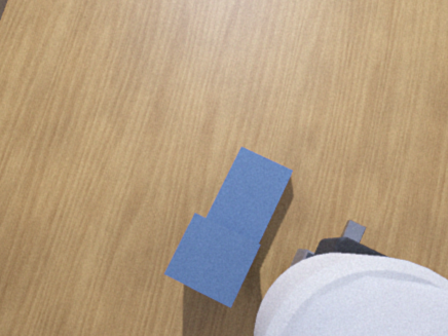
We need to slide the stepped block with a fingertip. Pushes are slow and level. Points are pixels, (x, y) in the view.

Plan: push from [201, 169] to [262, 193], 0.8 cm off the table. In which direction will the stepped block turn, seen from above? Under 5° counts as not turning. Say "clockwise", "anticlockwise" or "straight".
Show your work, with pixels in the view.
In the view, it goes mostly right.
The center of mass is at [226, 240].
The push's line passes above the center of mass.
Pushing right, above the center of mass, turns it clockwise.
Answer: clockwise
